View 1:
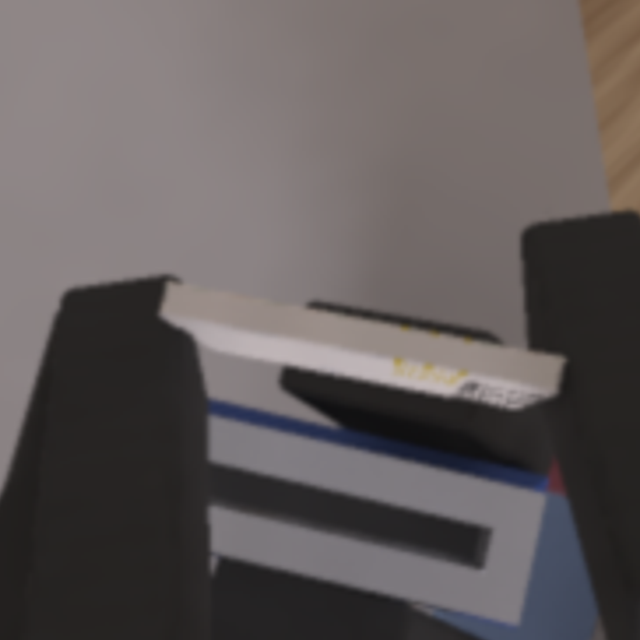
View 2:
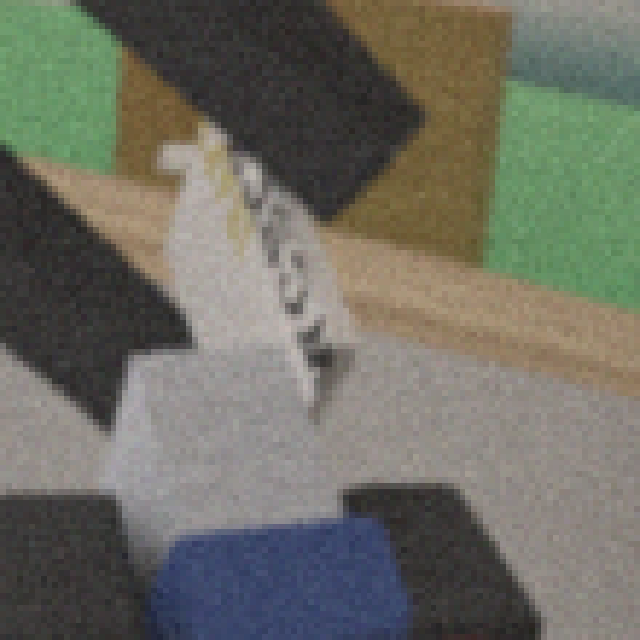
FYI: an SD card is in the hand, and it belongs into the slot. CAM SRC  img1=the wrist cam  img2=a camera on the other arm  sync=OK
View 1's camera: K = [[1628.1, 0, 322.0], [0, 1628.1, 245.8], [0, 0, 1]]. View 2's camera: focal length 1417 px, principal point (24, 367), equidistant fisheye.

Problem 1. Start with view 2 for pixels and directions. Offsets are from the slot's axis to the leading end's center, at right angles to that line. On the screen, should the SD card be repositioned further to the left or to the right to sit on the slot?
It should be repositioned further to the left.
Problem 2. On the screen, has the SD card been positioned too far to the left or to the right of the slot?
It has been positioned too far to the right.
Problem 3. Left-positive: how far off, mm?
-11 mm
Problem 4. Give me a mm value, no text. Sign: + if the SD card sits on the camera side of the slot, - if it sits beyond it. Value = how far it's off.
-4
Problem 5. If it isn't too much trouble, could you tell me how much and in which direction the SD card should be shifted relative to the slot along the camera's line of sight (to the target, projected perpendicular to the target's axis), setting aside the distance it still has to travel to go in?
4 mm toward the camera
